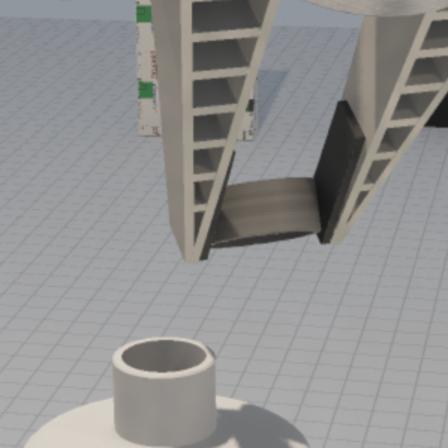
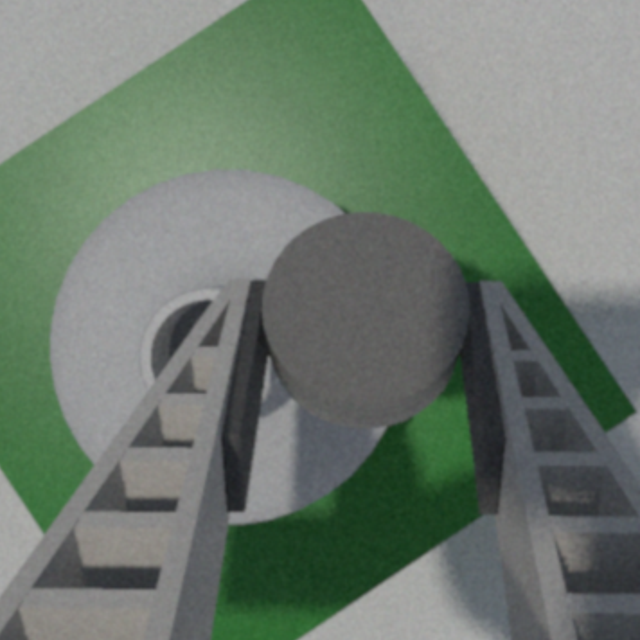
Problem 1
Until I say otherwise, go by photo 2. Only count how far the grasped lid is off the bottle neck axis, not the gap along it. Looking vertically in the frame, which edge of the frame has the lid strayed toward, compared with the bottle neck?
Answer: The top edge
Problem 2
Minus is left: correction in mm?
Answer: -28.3 mm
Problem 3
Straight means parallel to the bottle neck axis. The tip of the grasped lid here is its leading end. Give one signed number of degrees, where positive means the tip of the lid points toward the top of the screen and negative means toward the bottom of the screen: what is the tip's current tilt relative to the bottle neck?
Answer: -24
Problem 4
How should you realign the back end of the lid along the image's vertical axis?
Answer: Tilt it down
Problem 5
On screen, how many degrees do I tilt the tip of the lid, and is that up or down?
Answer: 24°, up
